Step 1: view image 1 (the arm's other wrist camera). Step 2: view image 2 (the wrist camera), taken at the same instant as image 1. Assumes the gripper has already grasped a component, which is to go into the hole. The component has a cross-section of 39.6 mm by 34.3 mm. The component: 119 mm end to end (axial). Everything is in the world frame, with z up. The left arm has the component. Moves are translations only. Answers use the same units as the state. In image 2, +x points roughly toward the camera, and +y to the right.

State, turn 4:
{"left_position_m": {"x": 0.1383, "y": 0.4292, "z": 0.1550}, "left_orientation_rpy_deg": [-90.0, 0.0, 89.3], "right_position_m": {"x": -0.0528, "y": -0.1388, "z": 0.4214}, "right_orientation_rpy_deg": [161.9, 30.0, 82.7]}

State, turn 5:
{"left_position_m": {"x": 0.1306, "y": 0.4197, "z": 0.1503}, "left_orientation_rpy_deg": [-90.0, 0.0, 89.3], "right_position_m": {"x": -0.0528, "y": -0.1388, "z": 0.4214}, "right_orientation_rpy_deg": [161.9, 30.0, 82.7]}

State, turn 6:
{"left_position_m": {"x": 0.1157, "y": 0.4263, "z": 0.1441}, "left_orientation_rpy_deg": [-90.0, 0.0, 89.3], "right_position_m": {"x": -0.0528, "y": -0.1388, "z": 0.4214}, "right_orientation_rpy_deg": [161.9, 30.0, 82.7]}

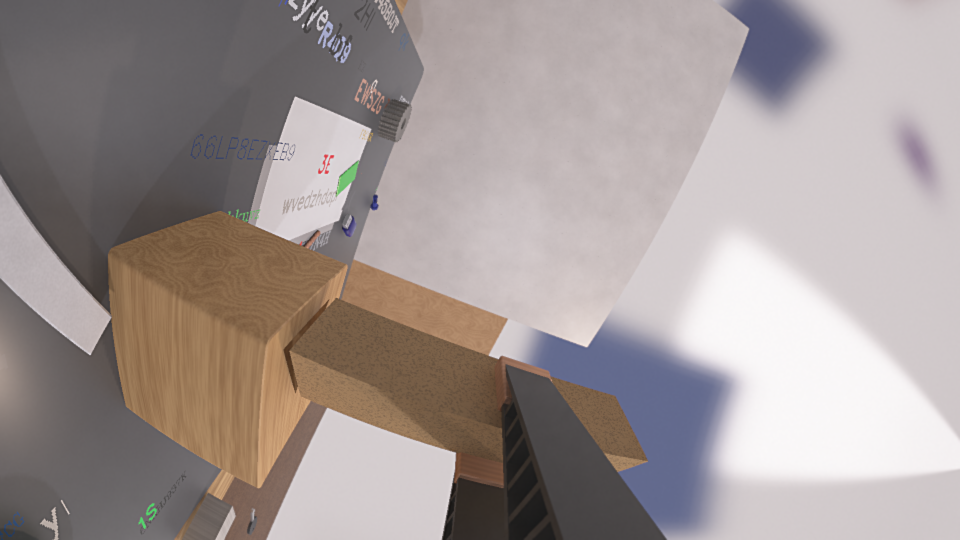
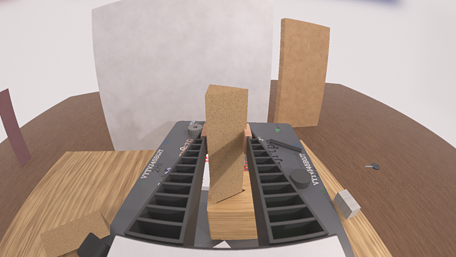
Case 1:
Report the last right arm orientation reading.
[161.9, 30.0, 82.7]
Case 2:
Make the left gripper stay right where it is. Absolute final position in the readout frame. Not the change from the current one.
{"x": 0.1157, "y": 0.4263, "z": 0.1441}
